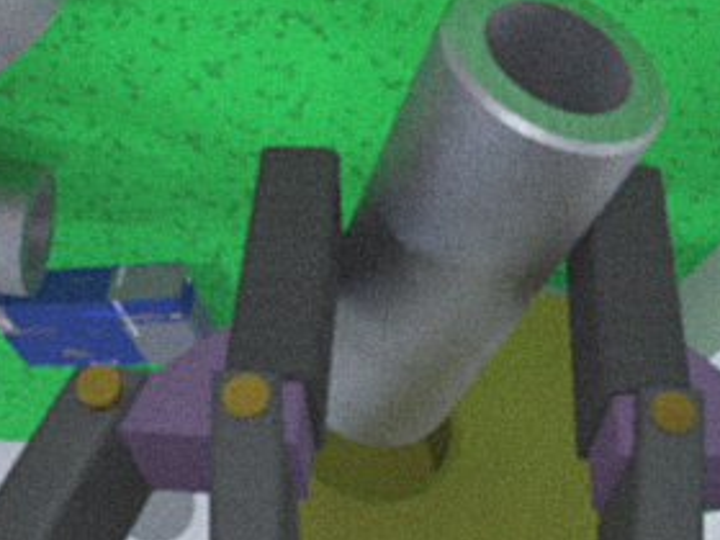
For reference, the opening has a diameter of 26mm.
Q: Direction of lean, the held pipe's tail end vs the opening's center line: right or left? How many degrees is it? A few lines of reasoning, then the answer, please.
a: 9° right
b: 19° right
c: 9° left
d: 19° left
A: Leading end at [375, 370]
50 mm back along its center line: [497, 160]
If it were straight, that would be at [428, 151]
The difference has a component of 70.0 px right
At about 8.93 px/mm, that's 70.0 / 8.93 = 7.8 mm
Its tail end leans asin(7.8 / 50) = 9° that way, so its leading end points left
Answer: a

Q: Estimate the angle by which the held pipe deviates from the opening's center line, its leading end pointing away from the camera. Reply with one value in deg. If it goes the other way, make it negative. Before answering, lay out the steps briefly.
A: If it were straight, the held pipe would be seen about 30° from end-on
It's seen about 33° from end-on
Its tail end leans 33 - 30 = 3° away from the camera, so its leading end points towards the camera
Answer: -3

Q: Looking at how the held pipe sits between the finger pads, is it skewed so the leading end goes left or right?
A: left

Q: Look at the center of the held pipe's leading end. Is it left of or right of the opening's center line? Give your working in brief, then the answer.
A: Leading end at [375, 370], opening at [376, 420]
Gap along the axis ≈ 15.2 mm
Pushed straight in, it lands at [365, 415]
Its miss has a component of 11.7 px left
Scale that way ≈ 6.05 px/mm
Offset = 11.7 / 6.05 = 1.9 mm
Answer: left
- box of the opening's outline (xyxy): [297, 352, 452, 493]
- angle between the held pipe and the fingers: 91°
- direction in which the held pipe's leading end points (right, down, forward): [-0.36, 0.56, 0.75]
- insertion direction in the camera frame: [-0.20, 0.57, 0.79]
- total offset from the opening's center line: 2.0 mm
